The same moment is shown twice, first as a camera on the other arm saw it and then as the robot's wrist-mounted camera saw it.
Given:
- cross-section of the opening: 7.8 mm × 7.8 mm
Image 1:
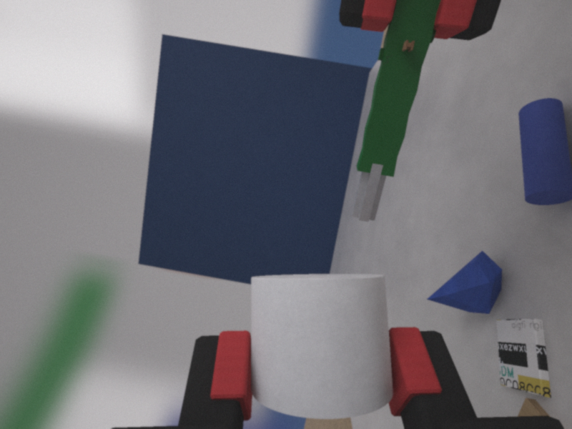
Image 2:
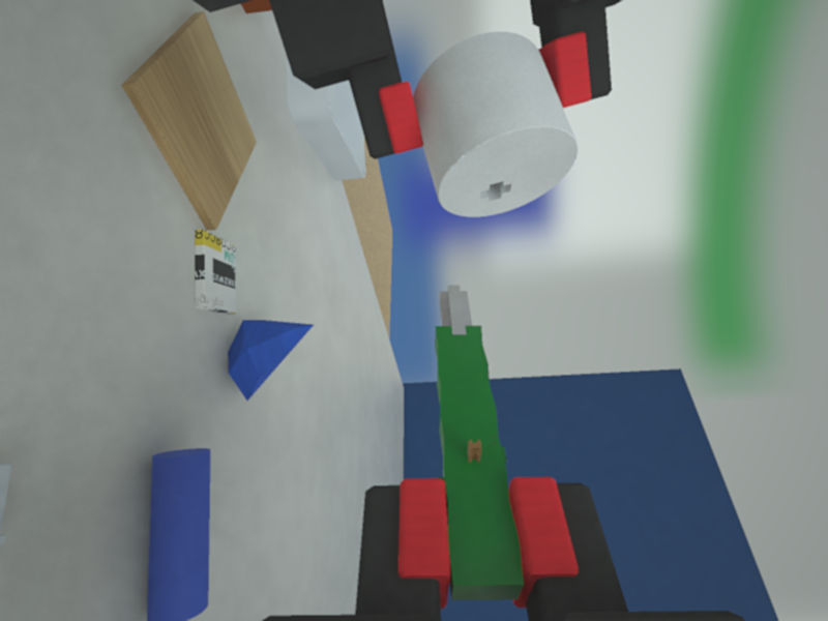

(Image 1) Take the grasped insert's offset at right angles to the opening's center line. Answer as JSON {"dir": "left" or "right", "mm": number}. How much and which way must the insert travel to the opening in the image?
{"dir": "left", "mm": 13}

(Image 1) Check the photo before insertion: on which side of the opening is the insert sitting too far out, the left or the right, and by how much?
The right, 13 mm

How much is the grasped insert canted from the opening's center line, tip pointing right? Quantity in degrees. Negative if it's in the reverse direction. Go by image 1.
-13.9

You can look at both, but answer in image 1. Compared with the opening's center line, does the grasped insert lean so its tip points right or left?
left

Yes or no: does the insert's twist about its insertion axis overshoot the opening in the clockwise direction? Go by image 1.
Yes

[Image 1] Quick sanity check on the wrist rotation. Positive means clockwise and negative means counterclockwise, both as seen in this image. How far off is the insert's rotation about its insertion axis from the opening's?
9.2°

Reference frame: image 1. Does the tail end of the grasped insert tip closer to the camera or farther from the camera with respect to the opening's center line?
closer

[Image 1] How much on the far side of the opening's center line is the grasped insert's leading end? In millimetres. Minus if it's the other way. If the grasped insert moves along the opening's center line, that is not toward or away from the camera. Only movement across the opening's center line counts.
18

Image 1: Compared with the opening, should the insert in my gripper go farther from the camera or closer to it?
It should go closer to the camera.
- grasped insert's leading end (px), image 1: (363, 217)
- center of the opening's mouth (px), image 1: (323, 275)
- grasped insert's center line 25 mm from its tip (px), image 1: (381, 142)
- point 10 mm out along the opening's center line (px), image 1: (322, 238)
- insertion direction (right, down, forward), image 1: [0.02, 0.99, -0.17]
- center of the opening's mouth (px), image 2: (495, 191)
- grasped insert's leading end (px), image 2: (453, 295)
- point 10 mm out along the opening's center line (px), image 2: (507, 226)
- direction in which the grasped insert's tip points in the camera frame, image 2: [0.00, -0.65, 0.76]
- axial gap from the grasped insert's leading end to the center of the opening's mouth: 18 mm
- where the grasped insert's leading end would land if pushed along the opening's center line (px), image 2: (436, 235)
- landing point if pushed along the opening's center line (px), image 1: (366, 273)
